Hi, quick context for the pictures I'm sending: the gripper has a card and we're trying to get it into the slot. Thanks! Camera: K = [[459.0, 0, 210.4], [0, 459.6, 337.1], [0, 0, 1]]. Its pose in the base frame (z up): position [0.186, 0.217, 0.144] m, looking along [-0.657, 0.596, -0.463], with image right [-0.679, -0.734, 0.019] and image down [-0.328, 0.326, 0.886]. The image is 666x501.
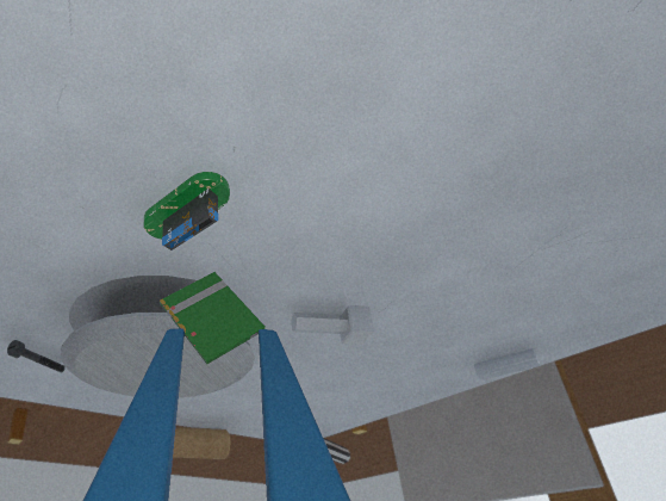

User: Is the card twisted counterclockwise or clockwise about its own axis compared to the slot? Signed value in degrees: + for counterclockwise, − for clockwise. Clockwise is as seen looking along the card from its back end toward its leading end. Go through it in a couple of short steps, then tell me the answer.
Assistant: Across its leading end, its midline runs from (159, 302) to (214, 273)
Matched to the slot, that would run from (169, 311) to (206, 261)
So it's rolled about 41° clockwise
Answer: -41
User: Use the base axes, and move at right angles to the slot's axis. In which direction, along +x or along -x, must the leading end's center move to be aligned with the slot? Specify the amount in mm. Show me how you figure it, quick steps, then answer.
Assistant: Move right ≈ 0.6 mm, along [-0.71, -0.70, 0.00]
Move farther from the camera ≈ 5.8 mm, along [-0.70, 0.71, 0.00]
x: 0.6 × -0.71 + 5.8 × -0.7 = -4.5 mm
Answer: 4.5 mm -x
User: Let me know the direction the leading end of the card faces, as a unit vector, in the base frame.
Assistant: [0.25, 0.48, -0.84]
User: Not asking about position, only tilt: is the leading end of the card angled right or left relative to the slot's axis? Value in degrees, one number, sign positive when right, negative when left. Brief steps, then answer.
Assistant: Leading end at (187, 287)
30 mm back along its center line: (233, 341)
If it were straight, that would be at (187, 360)
The difference has a component of 46.0 px right
At about 2.94 px/mm, that's 46.0 / 2.94 = 15.6 mm
Its back end leans asin(15.6 / 30) = 31° that way, so its leading end points left
Answer: -31
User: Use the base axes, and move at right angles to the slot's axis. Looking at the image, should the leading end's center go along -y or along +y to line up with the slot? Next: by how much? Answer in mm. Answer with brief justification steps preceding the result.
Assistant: Move right ≈ 0.6 mm, along [-0.71, -0.70, 0.00]
Move farther from the camera ≈ 5.8 mm, along [-0.70, 0.71, 0.00]
y: 0.6 × -0.7 + 5.8 × 0.71 = 3.7 mm
Answer: 3.7 mm +y
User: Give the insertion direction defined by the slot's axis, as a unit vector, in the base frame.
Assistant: [0.00, 0.00, -1.00]
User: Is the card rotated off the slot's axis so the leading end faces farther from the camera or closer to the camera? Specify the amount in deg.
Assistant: 11 degrees farther
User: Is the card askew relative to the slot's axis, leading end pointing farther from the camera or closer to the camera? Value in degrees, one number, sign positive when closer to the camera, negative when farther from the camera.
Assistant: -11
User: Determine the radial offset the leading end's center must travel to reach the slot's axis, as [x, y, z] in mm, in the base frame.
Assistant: [-4.5, 3.7, 0.0]
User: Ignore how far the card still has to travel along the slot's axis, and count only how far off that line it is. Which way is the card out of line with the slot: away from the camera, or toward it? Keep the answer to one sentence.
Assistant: It is out of line toward the camera.
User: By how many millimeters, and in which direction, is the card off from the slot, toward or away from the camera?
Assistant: 5.8 mm toward the camera
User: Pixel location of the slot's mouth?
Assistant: (189, 233)
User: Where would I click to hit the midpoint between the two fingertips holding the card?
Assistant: (221, 332)
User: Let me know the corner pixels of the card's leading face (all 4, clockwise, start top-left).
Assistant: (159, 300), (214, 271), (214, 275), (160, 303)
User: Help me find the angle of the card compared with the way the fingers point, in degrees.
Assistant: 36
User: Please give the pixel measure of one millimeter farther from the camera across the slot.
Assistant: 1.6
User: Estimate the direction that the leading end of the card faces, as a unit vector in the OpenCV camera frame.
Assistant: [-0.54, -0.67, 0.51]
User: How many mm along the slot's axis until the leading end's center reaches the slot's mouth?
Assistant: 30.2 mm
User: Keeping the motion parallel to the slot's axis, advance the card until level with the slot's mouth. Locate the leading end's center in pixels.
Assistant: (187, 224)
